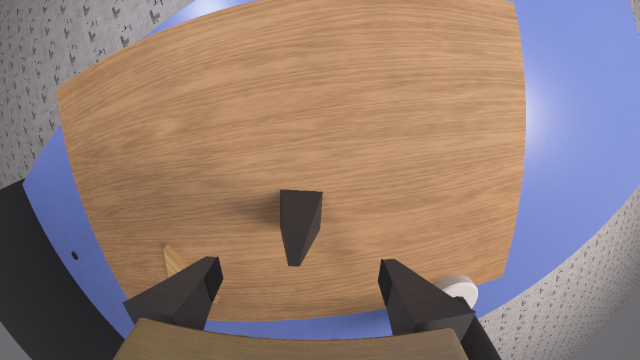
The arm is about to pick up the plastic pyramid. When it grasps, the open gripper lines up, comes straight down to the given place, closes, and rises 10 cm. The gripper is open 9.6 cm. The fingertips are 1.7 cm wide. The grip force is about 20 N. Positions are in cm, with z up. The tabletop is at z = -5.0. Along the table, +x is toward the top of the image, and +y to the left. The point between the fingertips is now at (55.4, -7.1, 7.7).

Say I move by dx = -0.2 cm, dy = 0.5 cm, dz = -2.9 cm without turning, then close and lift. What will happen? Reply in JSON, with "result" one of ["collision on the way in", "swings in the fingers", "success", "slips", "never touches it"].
{"result": "never touches it"}

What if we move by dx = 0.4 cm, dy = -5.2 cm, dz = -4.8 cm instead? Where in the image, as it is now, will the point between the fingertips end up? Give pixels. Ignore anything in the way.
(371, 226)

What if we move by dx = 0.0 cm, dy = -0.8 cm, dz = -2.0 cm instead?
(312, 252)

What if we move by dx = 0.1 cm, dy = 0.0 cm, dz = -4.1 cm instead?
(301, 236)

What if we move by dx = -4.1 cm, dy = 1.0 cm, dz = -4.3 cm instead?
(291, 278)

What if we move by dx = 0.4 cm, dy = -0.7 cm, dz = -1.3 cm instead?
(310, 254)

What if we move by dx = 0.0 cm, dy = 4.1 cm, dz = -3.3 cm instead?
(244, 241)

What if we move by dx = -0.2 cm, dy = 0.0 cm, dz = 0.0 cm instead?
(298, 275)
